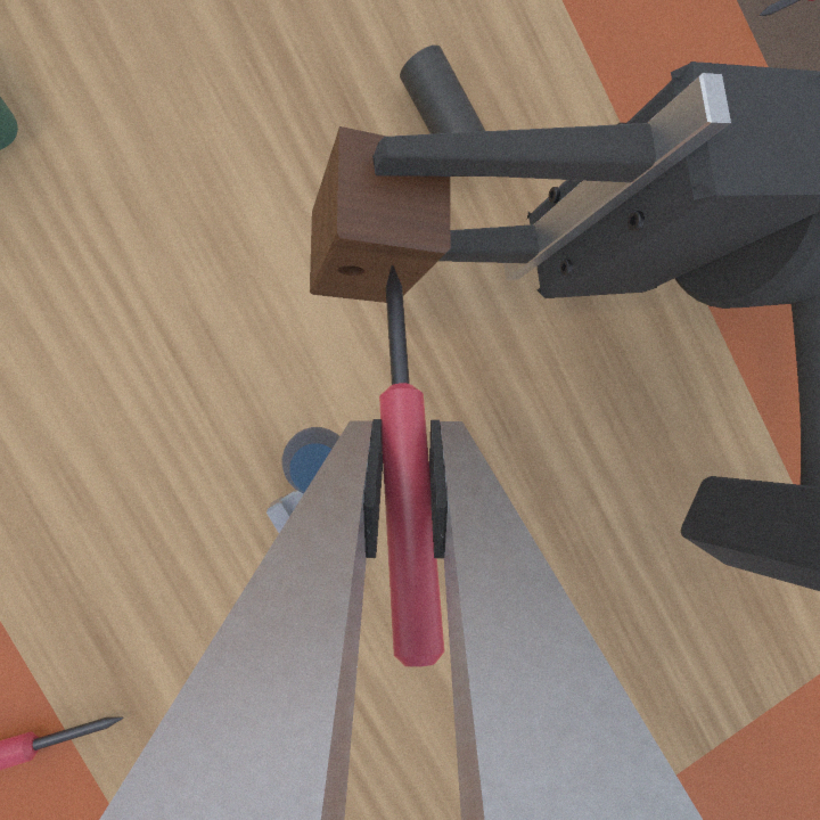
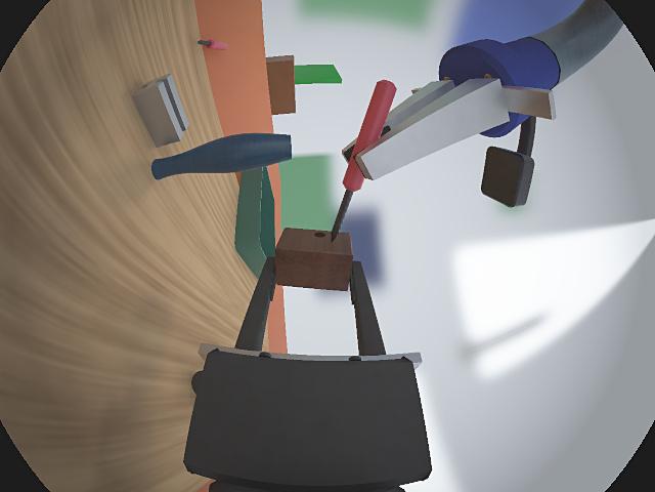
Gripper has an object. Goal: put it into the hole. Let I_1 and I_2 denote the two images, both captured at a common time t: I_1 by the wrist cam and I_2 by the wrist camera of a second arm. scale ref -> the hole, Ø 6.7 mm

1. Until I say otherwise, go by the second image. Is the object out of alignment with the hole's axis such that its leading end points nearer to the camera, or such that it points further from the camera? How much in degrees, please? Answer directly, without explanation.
1° further
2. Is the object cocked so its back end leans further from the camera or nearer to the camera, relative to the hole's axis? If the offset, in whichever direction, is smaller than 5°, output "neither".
neither
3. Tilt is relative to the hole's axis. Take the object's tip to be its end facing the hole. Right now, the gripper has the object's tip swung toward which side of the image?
Left
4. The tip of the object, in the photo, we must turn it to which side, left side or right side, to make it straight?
right
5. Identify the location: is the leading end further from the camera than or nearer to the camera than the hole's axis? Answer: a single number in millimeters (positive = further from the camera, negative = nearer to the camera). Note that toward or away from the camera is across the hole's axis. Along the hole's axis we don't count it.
-8.7
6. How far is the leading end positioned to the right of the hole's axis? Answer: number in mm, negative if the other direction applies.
7.0
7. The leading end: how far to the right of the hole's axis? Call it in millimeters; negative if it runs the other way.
7.0
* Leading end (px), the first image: (392, 265)
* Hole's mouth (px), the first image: (351, 270)
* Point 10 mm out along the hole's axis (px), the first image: (350, 309)
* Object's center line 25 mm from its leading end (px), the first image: (398, 360)
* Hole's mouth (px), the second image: (319, 234)
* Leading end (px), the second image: (331, 242)
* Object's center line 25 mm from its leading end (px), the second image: (346, 201)
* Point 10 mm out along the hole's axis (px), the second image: (320, 218)
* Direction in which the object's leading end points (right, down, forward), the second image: [-0.29, 0.83, 0.48]
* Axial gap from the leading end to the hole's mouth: 0.2 mm
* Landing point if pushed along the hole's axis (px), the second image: (331, 242)
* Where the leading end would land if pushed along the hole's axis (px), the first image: (392, 265)
